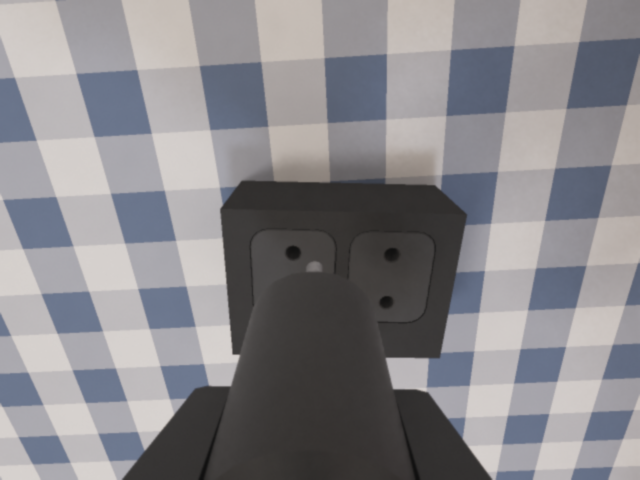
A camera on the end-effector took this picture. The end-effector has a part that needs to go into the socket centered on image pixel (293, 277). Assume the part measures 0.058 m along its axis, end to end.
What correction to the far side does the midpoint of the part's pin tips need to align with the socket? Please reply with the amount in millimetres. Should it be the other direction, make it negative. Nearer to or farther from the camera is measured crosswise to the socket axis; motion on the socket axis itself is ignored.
11.8
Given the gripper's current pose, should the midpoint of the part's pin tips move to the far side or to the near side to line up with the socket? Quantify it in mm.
far side, 11.8 mm
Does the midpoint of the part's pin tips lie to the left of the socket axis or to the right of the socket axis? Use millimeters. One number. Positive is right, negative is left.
6.7
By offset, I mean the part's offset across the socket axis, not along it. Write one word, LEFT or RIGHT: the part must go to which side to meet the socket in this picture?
LEFT
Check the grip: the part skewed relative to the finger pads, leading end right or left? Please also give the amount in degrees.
0°
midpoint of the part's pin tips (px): (314,301)
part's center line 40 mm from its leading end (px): (311,437)
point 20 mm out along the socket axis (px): (289,310)
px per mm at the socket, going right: 2.9
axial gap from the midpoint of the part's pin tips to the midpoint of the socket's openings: 32.7 mm
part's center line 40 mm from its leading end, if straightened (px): (311,437)
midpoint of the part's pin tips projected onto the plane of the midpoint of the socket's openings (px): (315,248)
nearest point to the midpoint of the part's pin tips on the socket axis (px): (285,336)
